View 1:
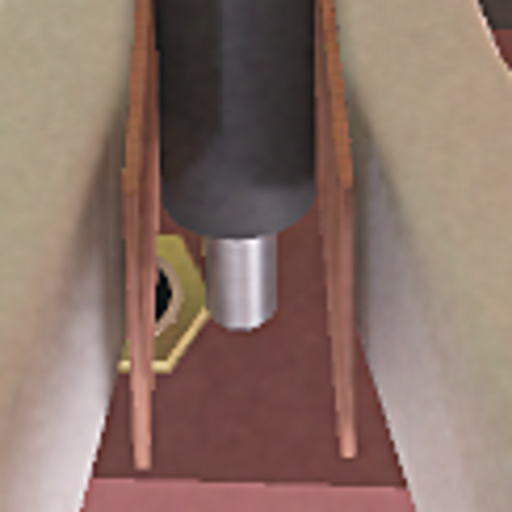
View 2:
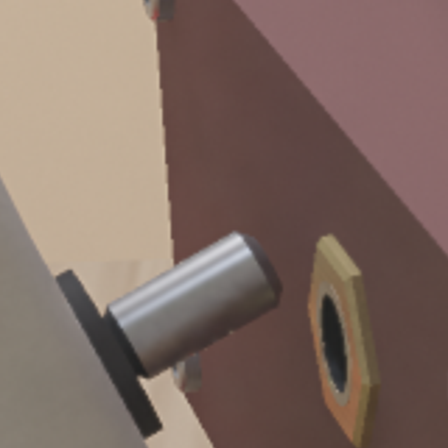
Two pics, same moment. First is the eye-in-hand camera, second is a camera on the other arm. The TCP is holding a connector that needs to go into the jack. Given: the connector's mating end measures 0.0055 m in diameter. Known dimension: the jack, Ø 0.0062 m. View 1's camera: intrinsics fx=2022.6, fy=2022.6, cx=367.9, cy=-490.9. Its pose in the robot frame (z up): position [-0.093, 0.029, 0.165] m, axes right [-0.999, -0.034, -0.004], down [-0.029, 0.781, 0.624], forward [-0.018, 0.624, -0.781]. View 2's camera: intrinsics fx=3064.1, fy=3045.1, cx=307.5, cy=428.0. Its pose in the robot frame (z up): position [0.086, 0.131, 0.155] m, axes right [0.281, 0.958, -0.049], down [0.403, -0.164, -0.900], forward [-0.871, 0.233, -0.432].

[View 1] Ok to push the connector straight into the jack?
No. Swing the connector's tail end 22° closer to the camera, pivoting on its tip. Shift the connector 8.5 mm left and 2.9 mm farther from the camera. Then slide it straight in.
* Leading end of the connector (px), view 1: [241, 313]
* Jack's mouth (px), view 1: [132, 295]
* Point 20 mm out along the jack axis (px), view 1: [128, 146]
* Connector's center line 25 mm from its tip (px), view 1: [235, 28]
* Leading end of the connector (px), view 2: [267, 262]
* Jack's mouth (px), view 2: [334, 343]
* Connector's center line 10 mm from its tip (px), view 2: [130, 341]
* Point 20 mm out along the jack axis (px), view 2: [12, 392]
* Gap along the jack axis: 1.9 mm
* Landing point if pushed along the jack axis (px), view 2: [296, 258]
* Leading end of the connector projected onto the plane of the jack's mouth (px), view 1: [241, 326]

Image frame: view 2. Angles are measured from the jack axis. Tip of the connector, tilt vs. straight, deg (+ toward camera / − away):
6°

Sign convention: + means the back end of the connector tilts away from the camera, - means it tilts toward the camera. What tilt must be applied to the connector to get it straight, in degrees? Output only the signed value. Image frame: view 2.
-6
